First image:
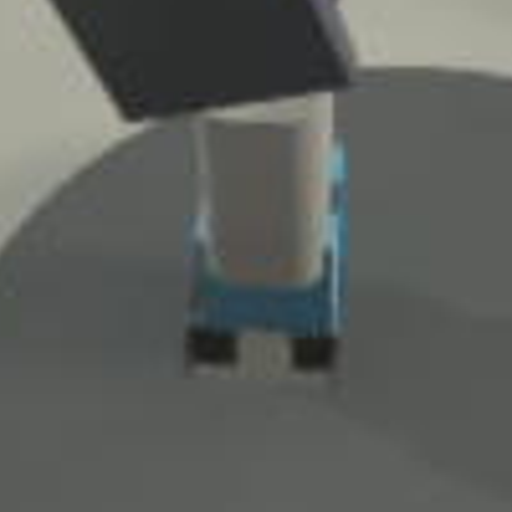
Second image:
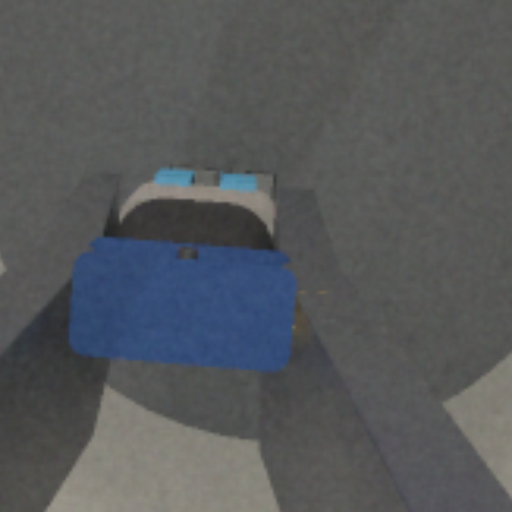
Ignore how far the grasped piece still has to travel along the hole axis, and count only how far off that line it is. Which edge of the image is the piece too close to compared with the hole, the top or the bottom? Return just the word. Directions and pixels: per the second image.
top
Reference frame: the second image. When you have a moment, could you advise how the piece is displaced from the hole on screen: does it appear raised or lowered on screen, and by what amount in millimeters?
Raised, 1.3 mm
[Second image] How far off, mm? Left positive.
2.1 mm
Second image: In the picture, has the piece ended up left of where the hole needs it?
Yes
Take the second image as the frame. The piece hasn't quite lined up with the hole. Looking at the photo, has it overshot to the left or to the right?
It has overshot to the left.
